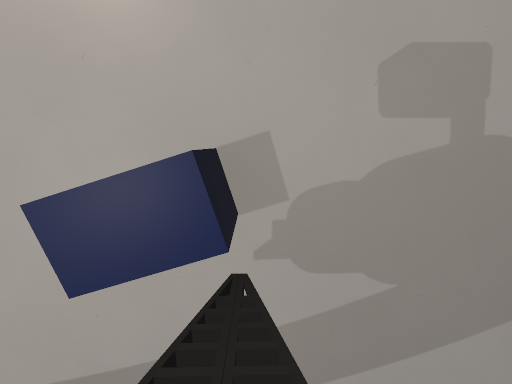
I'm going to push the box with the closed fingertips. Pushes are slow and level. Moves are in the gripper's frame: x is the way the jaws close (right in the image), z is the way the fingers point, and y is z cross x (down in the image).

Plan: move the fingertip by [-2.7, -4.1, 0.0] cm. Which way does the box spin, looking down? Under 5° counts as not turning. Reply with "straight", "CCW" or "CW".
CCW
